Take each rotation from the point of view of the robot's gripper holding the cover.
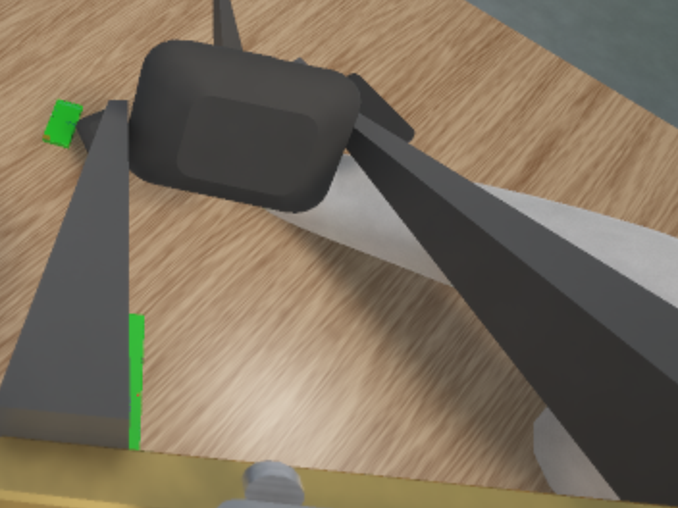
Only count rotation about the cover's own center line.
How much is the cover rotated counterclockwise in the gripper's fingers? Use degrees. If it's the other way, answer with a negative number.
-11

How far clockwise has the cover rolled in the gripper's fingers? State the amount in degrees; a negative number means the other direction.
11
